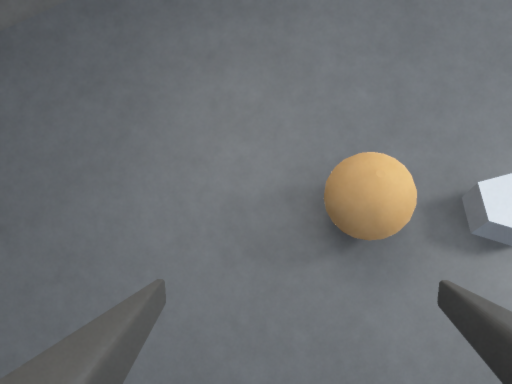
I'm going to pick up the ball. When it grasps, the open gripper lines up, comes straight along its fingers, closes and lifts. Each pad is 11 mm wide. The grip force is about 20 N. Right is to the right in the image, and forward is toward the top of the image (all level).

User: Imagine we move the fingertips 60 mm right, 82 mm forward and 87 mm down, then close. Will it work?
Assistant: Yes.

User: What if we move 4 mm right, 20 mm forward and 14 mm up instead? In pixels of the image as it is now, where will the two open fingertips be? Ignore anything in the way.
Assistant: [173, 227] and [452, 226]

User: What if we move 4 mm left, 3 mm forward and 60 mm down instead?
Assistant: [190, 309] and [381, 310]

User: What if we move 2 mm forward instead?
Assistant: [166, 284] and [436, 285]

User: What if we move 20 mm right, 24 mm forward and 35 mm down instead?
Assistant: [229, 256] and [435, 256]

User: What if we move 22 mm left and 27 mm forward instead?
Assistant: [122, 226] and [367, 226]

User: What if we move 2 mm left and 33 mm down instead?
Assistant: [181, 305] and [402, 307]

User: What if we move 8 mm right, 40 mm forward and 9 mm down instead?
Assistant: [200, 206] and [425, 204]
